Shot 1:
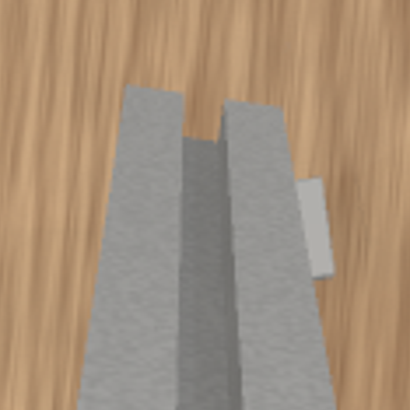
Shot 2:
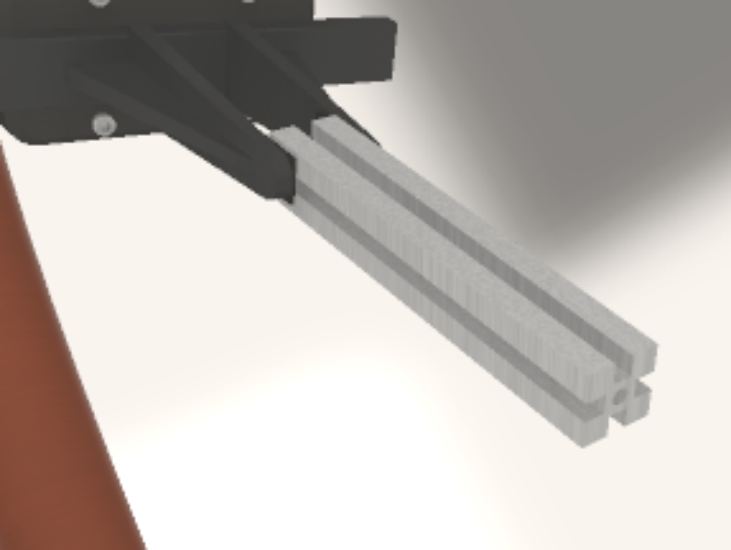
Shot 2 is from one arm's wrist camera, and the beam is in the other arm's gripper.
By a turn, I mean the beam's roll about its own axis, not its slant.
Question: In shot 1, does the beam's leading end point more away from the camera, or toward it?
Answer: away
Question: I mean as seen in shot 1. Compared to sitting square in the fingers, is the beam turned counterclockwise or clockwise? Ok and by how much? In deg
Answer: 8° clockwise
